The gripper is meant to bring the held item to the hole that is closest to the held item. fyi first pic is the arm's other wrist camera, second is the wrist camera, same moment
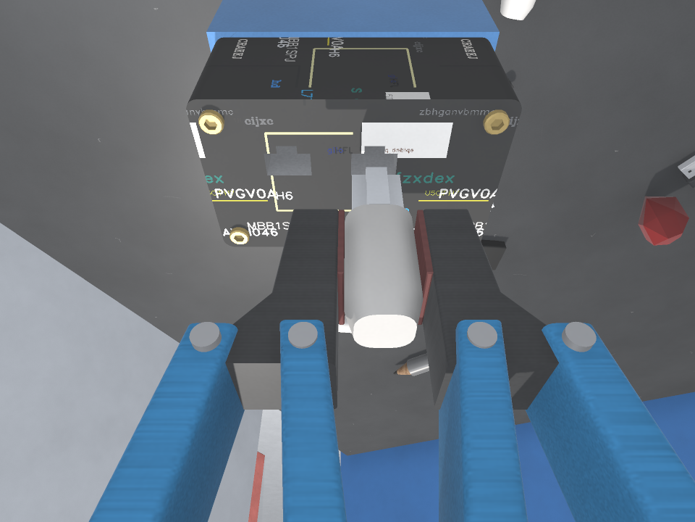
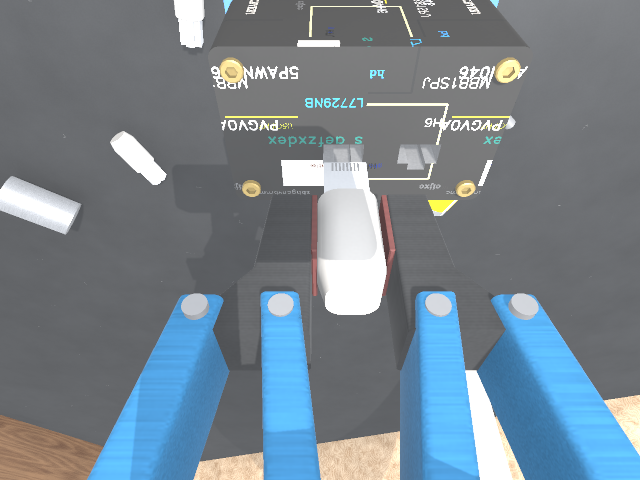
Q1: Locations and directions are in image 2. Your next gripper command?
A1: It's lined up and straight, so guide it straight in.
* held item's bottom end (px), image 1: (375, 184)
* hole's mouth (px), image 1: (373, 164)
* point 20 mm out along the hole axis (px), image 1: (377, 216)
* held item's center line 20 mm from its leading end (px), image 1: (378, 242)
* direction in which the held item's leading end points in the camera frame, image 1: [0.00, -0.74, 0.67]
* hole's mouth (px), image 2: (343, 154)
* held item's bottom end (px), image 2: (344, 171)
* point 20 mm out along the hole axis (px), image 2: (346, 199)
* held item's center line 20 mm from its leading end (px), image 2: (347, 222)
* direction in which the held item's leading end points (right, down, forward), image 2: [0.00, -0.74, 0.67]
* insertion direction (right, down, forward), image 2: [0.00, -0.74, 0.67]
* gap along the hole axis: 8.3 mm
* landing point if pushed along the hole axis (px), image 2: (343, 154)
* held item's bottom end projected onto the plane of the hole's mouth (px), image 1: (373, 164)
